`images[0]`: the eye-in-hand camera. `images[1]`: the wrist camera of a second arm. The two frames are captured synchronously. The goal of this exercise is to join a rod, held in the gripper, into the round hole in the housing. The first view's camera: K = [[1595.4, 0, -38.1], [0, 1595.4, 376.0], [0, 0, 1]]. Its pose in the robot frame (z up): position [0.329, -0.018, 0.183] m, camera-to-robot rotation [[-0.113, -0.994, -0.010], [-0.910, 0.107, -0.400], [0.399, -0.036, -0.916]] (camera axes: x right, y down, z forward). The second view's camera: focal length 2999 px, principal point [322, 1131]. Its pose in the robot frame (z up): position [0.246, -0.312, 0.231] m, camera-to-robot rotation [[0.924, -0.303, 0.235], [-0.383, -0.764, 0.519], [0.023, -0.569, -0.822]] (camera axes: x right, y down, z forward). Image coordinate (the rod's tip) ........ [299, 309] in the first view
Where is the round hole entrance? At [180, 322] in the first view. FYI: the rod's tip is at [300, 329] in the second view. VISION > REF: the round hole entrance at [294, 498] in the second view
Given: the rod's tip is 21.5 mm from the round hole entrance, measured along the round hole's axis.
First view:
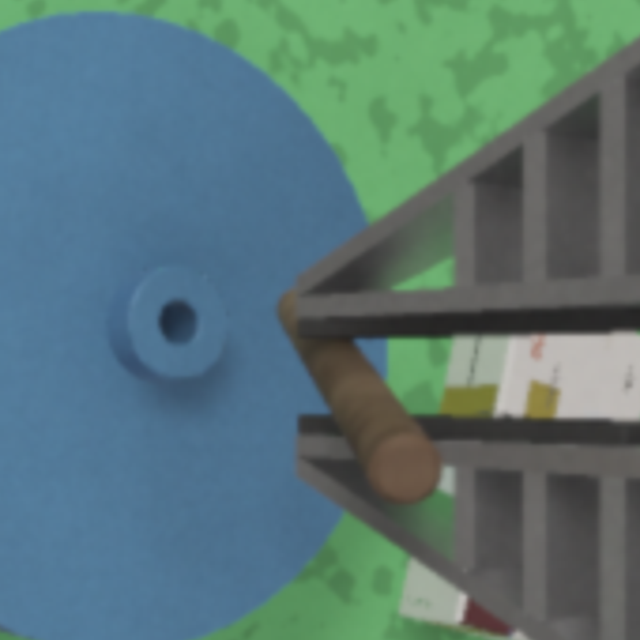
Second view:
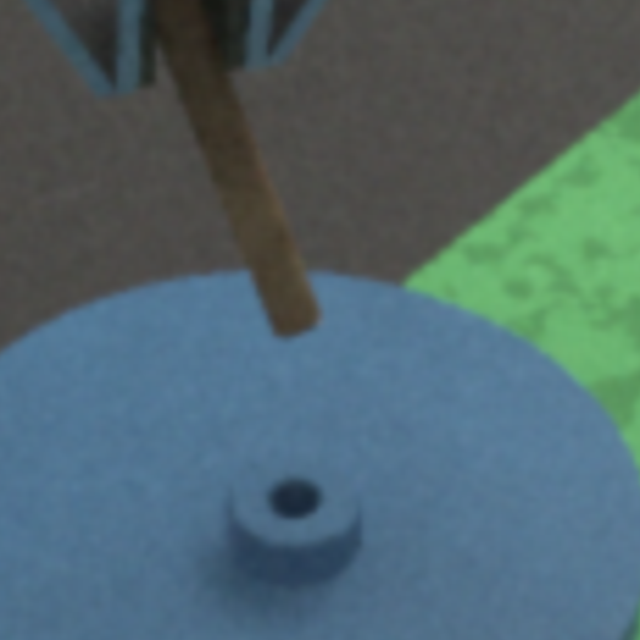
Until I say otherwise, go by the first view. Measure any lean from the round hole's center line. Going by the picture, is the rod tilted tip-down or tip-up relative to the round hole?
tip-up
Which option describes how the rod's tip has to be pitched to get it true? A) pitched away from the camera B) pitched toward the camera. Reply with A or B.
B
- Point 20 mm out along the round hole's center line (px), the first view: [284, 309]
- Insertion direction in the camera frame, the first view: [-0.40, 0.04, 0.92]
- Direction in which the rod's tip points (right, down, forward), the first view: [0.08, -0.22, 0.97]
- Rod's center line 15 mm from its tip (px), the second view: [238, 173]
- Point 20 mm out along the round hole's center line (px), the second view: [297, 336]
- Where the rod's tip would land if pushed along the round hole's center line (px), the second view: [296, 504]
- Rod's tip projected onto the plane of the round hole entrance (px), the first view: [187, 323]
